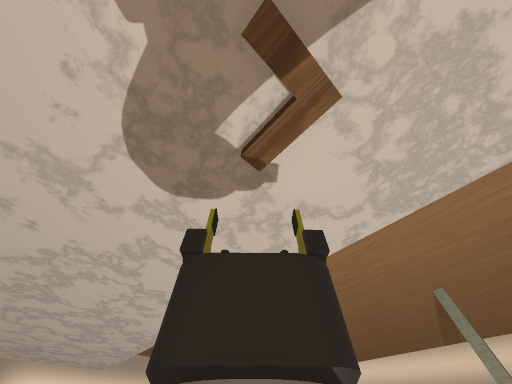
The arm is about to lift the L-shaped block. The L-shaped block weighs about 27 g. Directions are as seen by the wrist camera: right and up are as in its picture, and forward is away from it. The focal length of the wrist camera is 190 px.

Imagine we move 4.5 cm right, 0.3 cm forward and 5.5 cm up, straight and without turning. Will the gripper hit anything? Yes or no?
No

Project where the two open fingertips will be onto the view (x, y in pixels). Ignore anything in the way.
(271, 148) and (344, 149)

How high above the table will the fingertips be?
1.9 cm
